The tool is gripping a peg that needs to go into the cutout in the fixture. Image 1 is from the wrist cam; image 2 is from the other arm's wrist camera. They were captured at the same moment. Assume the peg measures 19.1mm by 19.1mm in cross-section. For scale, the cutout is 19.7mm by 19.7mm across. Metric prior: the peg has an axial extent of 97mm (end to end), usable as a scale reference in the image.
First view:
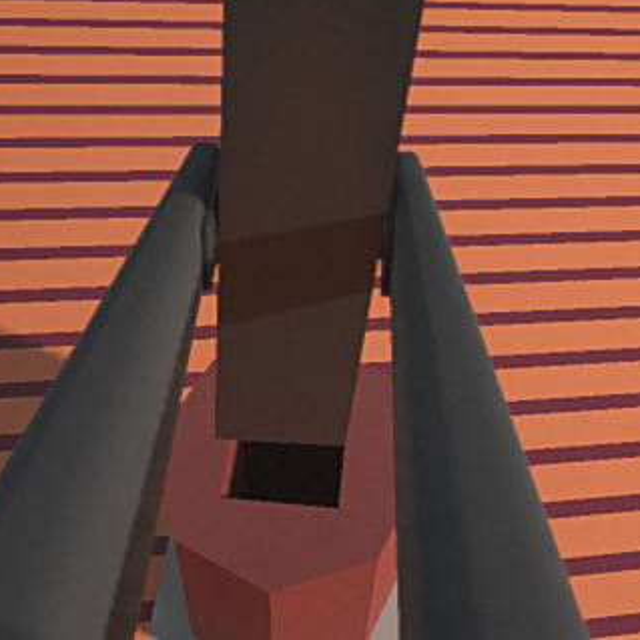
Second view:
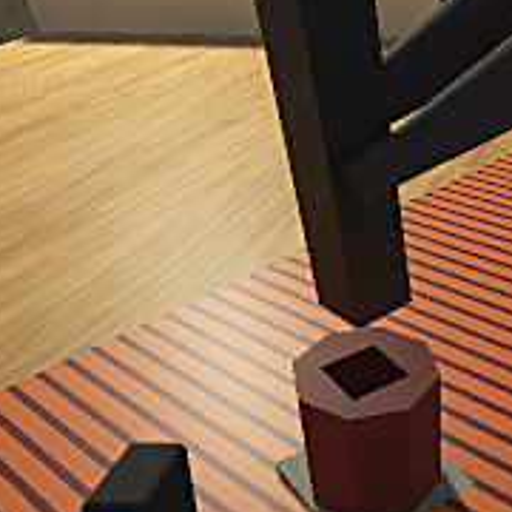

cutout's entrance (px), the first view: (287,447)
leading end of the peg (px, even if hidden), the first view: (284,389)
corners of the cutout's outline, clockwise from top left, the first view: (239,390), (349,400), (338,508), (219,497)
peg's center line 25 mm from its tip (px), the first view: (294,289)
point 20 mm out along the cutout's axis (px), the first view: (287,387)
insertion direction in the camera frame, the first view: [-0.08, 0.71, 0.70]
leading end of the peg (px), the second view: (365,305)
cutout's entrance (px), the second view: (364,371)
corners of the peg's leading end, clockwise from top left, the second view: (324,306), (371,283), (406,304), (359,329)
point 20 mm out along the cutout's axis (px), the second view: (359,316)
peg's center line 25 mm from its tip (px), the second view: (352,226)
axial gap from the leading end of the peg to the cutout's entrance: 23.1 mm
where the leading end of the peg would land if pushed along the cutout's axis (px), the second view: (370,369)
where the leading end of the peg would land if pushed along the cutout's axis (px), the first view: (284,458)
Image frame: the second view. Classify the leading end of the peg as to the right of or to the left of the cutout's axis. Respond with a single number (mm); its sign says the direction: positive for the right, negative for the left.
2.0
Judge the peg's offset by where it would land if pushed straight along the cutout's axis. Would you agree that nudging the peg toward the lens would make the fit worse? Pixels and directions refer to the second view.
No
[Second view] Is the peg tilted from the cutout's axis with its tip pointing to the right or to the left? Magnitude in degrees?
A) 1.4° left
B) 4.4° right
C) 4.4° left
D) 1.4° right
B
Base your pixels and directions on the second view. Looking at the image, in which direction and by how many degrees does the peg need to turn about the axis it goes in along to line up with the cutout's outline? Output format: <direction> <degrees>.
clockwise 4.0
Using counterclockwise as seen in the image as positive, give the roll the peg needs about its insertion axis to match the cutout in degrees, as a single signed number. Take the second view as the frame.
-4.0
